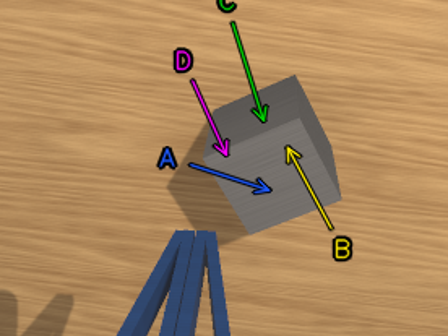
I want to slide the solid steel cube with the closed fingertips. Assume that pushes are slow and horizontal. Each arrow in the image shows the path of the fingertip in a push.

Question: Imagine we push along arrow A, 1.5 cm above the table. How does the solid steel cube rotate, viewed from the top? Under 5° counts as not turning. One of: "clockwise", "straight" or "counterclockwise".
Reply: counterclockwise
